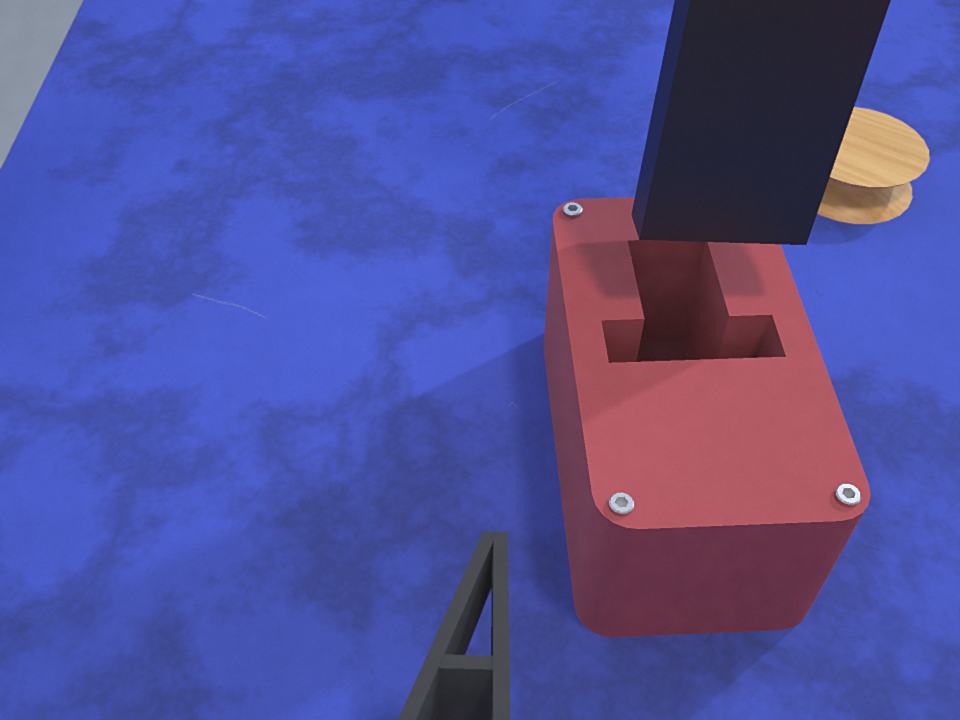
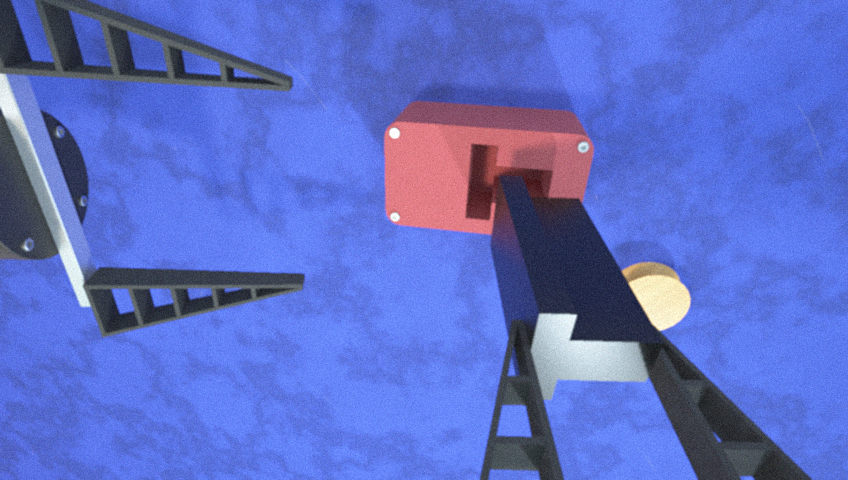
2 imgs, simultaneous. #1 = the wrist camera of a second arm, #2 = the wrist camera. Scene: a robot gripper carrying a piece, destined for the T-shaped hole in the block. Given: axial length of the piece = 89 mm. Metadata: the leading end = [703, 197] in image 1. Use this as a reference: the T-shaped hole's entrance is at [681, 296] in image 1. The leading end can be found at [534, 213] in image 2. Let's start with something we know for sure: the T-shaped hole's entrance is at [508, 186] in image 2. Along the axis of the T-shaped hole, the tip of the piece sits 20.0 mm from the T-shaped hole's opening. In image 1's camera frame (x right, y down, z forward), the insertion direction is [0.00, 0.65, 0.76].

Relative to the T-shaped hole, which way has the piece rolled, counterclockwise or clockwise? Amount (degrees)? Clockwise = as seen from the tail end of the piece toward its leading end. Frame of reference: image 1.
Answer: 0°

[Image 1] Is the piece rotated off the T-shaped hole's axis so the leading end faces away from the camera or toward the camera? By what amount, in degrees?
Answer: toward, 10°

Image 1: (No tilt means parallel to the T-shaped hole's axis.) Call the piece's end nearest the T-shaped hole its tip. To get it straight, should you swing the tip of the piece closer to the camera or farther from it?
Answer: farther

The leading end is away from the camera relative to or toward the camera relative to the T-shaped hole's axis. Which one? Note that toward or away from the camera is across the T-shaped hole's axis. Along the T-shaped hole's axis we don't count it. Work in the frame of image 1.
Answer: away

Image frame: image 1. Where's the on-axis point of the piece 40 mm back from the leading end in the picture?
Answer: [745, 32]

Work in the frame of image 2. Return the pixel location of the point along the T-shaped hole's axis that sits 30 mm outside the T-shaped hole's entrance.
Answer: [508, 211]

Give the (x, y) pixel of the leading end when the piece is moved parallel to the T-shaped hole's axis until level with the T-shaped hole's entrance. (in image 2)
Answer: [532, 196]

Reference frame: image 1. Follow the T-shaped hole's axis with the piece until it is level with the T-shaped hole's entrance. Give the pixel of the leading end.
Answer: [690, 259]

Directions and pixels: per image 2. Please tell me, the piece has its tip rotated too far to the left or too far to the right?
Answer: Too far to the left.

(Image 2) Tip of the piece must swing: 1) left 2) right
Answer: 2

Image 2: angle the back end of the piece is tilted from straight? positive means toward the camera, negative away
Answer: -6°
